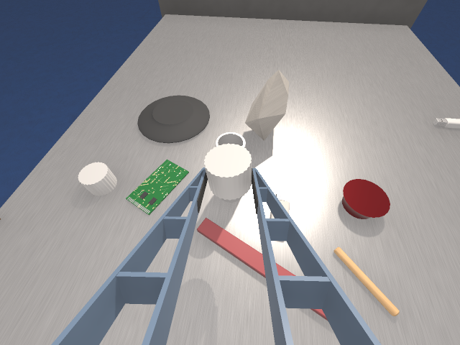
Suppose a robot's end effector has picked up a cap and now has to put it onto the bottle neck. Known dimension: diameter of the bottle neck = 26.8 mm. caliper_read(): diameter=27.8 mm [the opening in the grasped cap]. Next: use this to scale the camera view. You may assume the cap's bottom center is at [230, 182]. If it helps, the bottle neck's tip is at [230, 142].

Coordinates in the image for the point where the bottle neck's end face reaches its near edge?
[230, 153]

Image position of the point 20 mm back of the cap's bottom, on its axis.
[228, 163]

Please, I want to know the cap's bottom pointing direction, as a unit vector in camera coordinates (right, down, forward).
[0.08, 0.66, 0.75]

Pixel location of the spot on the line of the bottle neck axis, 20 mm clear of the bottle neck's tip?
[230, 124]

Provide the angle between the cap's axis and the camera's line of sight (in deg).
39°

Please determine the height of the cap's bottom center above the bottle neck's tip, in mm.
2.0 mm

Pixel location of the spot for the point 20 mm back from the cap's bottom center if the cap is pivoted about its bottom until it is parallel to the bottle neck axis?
[230, 165]

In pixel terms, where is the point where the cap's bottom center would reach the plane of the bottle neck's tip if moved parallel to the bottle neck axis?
[230, 183]

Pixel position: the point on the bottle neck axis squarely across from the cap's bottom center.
[230, 140]

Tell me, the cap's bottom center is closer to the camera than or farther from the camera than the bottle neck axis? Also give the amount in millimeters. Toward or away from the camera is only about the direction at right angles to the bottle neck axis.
Closer, 42.6 mm

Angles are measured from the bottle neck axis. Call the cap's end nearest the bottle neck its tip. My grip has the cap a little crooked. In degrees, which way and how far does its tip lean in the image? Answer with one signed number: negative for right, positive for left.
-4°

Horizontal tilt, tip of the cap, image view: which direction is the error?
Right

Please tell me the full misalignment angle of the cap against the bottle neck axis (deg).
7°
